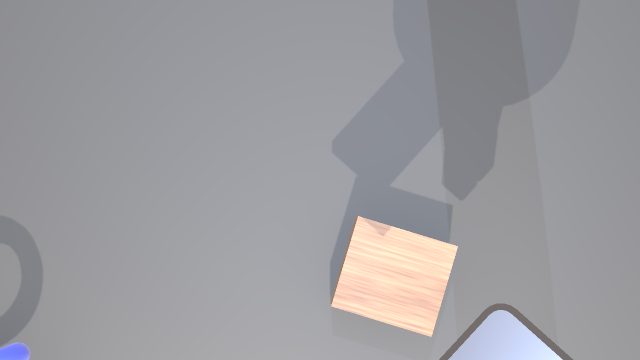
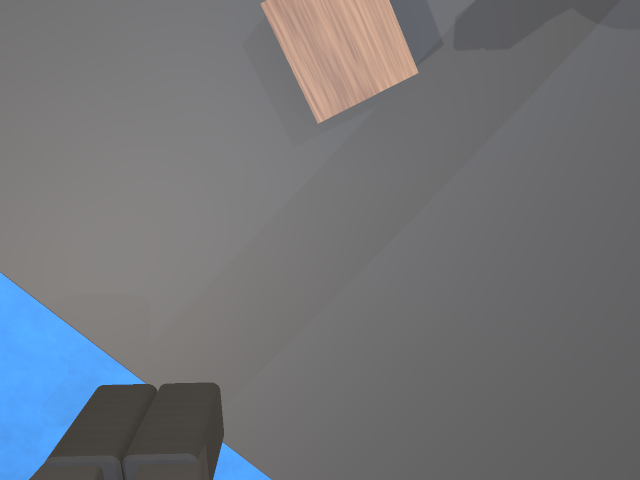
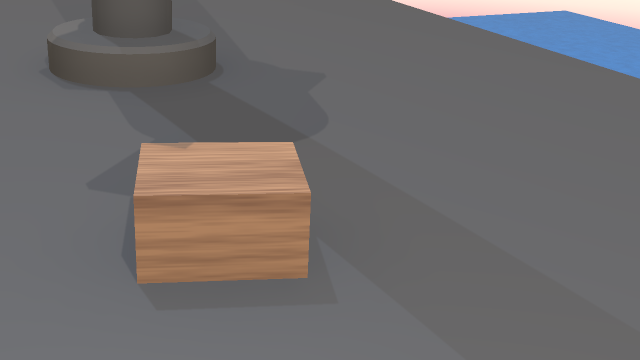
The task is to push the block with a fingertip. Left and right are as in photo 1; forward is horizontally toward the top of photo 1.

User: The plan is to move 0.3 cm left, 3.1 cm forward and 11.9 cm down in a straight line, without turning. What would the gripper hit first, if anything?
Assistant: Nothing
